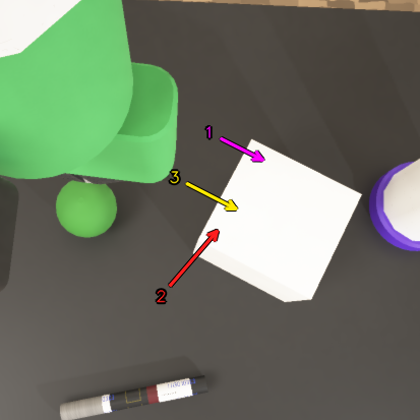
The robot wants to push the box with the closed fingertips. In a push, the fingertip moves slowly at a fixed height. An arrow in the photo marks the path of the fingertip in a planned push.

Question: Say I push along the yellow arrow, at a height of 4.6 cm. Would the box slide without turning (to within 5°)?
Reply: Yes
